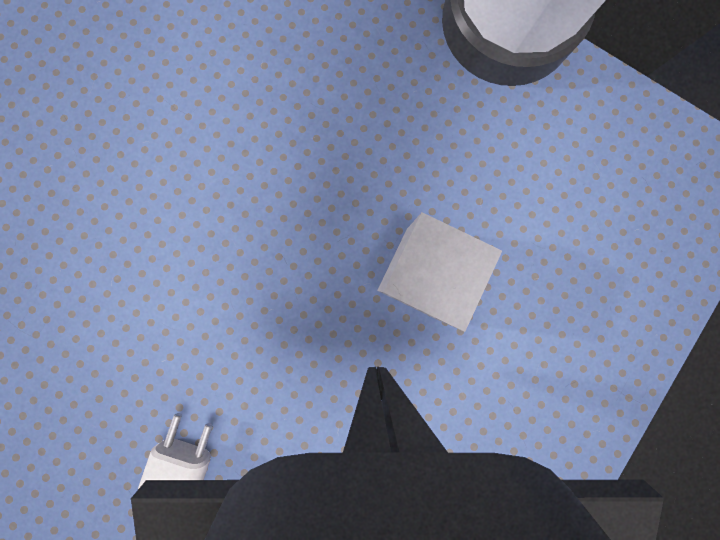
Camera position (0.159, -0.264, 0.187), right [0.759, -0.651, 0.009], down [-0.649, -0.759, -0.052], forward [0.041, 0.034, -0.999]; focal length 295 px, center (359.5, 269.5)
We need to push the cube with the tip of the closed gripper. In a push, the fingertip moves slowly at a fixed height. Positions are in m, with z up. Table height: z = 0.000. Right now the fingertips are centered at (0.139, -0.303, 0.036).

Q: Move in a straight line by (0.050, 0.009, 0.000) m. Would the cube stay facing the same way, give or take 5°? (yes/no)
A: no

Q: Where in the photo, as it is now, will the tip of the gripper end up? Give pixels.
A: (439, 291)

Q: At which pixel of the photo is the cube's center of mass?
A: (431, 273)

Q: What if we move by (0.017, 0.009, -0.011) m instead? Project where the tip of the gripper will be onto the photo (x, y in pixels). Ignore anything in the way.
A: (388, 331)

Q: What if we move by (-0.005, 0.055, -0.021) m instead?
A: (305, 292)

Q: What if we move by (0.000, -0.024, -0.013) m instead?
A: (404, 398)

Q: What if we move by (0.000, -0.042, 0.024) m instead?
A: (446, 465)
